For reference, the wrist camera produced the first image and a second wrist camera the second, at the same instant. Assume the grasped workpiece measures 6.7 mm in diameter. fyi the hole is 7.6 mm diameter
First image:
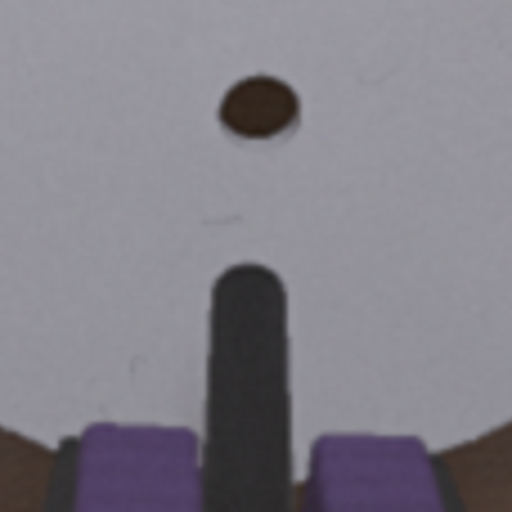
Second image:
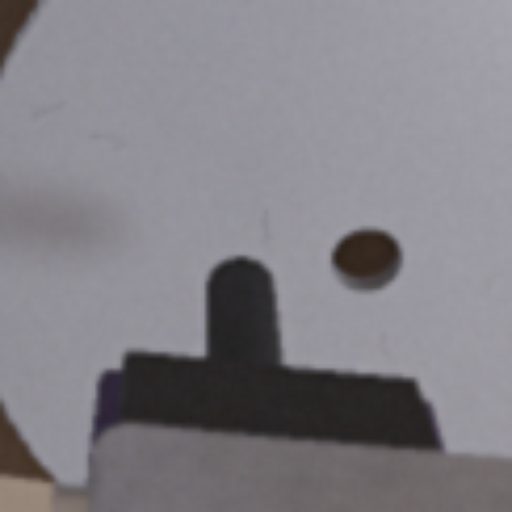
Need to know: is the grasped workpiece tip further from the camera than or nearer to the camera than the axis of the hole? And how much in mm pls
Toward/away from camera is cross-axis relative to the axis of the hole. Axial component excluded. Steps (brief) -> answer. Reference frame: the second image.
The second image: leading end at (240, 288), hole at (366, 260)
The first image: leading end at (248, 296), hole at (260, 114)
Let g be the gap along the axis, d the offset away from the second image's camera, and s the offset to the right in the second image
s ≈ -12.8 mm
In the second image it looks 0.1 mm out along the axis: 0.51 g + 0.86 d + 0.08 s = 0.1
In the first image it looks -4.1 mm across the axis (right is positive): 1.0 d - 0.01 s = -4.1
Solving: g = 9.3 mm, d = -4.2 mm
Answer: nearer, 4.2 mm
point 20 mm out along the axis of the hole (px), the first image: (280, 215)
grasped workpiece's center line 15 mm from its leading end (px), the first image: (248, 391)
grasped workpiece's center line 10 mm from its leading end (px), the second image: (243, 339)
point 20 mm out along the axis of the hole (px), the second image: (389, 370)
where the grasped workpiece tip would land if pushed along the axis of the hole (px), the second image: (238, 240)
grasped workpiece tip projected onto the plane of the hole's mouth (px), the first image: (241, 245)
